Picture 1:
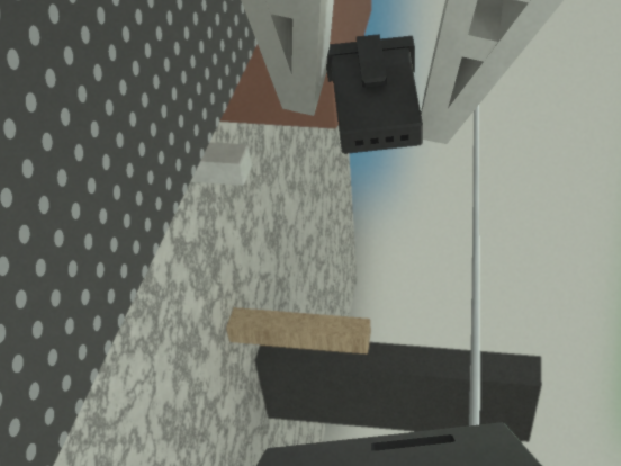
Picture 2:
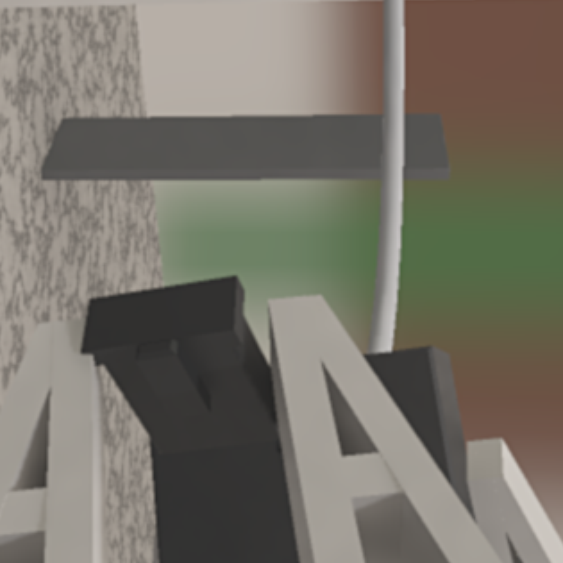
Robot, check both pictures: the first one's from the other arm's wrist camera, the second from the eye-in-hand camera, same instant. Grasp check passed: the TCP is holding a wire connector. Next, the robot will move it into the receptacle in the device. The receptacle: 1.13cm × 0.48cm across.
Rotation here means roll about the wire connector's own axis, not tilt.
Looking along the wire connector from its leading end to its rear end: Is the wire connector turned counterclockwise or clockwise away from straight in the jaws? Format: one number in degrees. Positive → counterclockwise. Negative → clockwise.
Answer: 9
